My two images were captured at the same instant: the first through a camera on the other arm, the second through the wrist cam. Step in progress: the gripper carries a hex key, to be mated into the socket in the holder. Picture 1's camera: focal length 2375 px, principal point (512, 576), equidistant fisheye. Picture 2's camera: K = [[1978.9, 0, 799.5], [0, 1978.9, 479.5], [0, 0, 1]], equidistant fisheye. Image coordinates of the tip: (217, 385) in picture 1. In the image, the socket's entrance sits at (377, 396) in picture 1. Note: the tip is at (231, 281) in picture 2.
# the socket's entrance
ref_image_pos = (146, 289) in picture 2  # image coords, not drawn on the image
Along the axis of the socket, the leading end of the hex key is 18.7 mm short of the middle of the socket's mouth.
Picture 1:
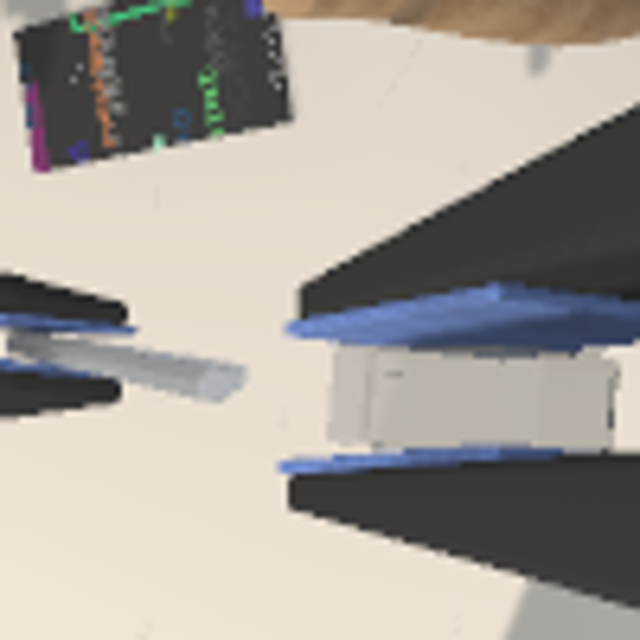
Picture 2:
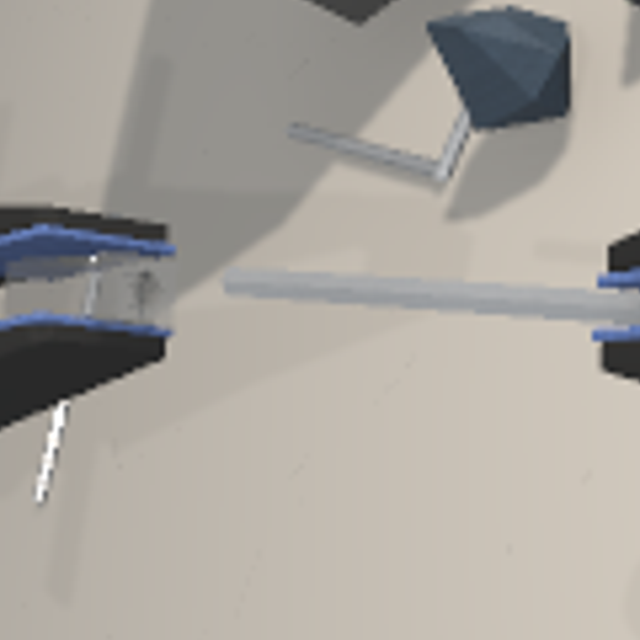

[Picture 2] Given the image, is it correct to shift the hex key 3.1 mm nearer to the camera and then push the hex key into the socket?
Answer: No. That move goes the wrong way. Tilt the hex key's tail end 4° toward the top of the picture and 8° nearer to the camera, pivoting on its tip. Twist it 3° clockwise, as seen from its tail end. Shift the hex key 3.1 mm further from the camera. Then guide it straight in.
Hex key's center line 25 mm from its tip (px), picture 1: (131, 366)
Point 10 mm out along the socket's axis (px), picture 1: (308, 392)
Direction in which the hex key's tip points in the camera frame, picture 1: [0.41, 0.14, -0.90]
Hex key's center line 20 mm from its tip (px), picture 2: (391, 292)
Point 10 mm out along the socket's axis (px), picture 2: (203, 287)
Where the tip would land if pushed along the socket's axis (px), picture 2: (121, 286)
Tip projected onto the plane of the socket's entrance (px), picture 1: (337, 392)

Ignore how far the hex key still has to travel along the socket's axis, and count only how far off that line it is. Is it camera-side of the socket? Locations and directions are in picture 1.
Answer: Yes.

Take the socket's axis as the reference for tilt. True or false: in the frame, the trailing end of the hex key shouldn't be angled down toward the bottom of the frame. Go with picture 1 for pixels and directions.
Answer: False

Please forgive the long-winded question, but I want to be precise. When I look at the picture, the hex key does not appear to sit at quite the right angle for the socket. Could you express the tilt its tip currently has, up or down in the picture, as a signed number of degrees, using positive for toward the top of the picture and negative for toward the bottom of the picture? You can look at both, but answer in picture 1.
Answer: -3°
